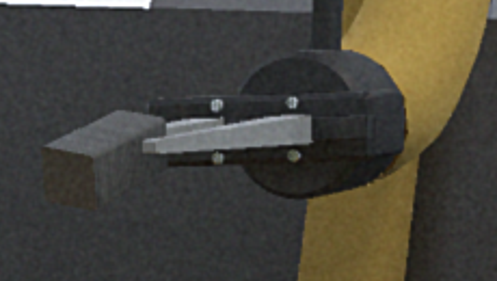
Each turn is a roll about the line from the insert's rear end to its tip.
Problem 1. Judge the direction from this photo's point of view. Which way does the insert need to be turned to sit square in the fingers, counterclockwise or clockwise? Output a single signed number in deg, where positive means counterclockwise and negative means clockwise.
10
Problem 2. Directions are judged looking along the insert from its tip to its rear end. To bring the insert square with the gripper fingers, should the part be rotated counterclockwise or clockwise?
counterclockwise
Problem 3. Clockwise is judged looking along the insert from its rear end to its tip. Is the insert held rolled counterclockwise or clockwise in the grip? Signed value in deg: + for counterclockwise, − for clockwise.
10
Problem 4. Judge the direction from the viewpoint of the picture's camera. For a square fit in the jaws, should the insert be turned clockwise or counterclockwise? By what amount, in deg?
10° counterclockwise
